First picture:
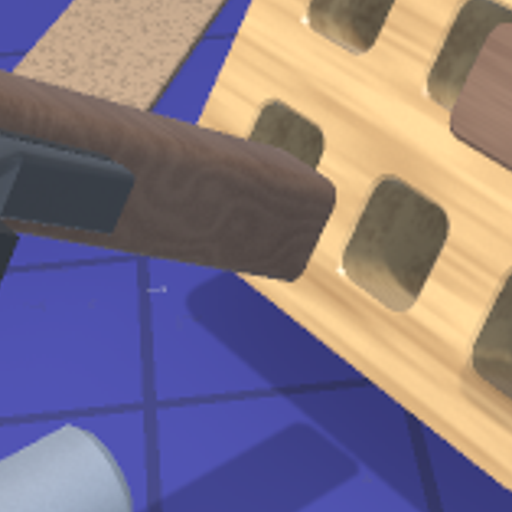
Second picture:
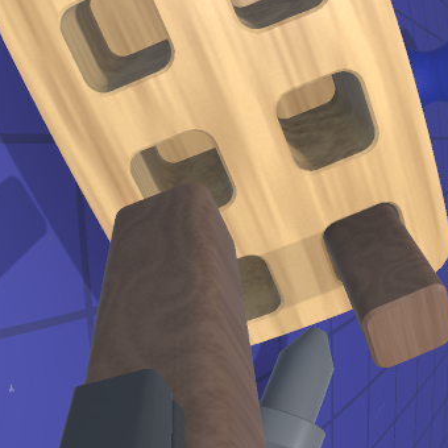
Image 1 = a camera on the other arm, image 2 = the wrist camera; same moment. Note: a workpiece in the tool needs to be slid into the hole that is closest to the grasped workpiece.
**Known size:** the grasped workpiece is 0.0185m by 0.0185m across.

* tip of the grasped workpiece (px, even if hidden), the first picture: (287, 215)
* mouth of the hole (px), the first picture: (391, 244)
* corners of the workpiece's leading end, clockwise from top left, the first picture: (276, 149), (340, 191), (298, 283), (236, 238)
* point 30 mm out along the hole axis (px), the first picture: (274, 215)
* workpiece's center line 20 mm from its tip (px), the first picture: (203, 195)
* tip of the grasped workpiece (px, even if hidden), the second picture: (175, 232)
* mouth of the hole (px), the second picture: (181, 181)
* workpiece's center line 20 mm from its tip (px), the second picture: (175, 302)
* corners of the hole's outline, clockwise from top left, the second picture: (122, 159), (205, 126), (239, 201), (159, 231)
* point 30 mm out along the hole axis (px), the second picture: (179, 253)
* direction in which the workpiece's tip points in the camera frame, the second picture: [-0.01, -0.36, 0.93]
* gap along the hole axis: 25.4 mm
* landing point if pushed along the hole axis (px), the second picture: (178, 174)
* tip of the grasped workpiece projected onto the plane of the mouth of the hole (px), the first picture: (384, 240)
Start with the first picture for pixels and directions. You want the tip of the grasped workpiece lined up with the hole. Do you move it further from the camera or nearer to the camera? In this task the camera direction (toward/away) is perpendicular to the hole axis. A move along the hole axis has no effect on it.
nearer
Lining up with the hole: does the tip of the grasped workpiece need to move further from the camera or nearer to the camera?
nearer
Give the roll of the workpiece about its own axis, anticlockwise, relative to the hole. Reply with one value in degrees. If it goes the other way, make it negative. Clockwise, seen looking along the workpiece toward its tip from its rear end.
0
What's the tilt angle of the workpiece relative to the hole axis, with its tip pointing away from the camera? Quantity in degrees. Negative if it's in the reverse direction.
2
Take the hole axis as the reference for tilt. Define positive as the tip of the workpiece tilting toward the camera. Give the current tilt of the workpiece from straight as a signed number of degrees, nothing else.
-2
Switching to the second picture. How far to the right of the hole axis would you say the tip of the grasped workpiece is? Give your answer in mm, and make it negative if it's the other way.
-0.8
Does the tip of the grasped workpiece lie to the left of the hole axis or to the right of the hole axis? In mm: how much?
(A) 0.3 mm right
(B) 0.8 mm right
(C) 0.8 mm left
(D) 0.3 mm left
C
